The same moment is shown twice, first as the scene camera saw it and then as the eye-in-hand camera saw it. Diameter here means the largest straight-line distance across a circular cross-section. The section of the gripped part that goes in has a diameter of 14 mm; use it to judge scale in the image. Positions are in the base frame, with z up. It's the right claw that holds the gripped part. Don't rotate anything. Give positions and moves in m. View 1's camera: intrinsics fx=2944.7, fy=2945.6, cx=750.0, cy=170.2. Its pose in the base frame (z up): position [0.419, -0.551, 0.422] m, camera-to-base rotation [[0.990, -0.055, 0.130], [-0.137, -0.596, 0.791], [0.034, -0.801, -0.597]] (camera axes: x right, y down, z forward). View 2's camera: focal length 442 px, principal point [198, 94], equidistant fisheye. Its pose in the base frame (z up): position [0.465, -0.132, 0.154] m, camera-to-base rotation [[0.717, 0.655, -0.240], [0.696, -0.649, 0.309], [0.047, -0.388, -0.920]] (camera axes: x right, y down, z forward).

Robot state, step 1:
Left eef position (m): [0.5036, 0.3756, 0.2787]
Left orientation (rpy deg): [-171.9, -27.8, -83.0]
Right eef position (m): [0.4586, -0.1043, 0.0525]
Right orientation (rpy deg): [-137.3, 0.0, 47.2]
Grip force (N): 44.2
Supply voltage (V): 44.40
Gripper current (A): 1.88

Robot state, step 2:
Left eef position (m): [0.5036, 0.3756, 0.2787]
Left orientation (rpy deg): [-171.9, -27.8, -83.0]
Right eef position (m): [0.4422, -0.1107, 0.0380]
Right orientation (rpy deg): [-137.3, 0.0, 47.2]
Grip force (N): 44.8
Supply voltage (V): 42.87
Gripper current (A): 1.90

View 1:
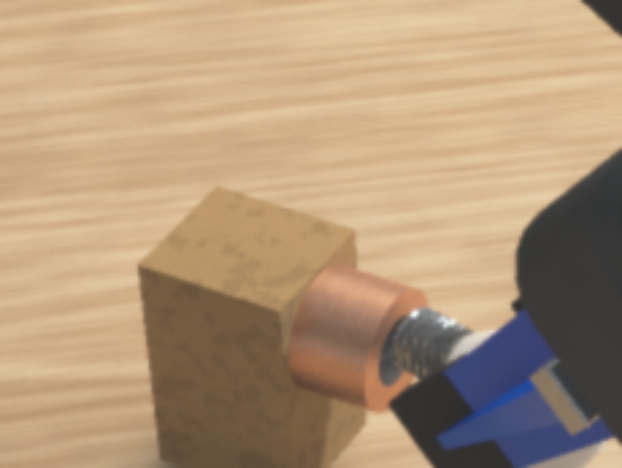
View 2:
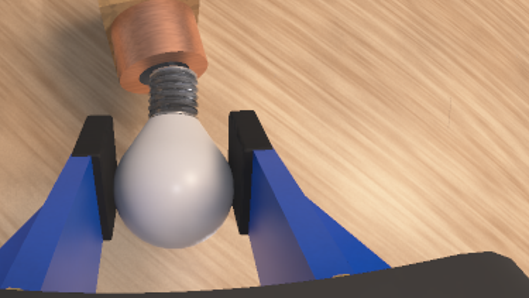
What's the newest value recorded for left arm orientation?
[-171.9, -27.8, -83.0]
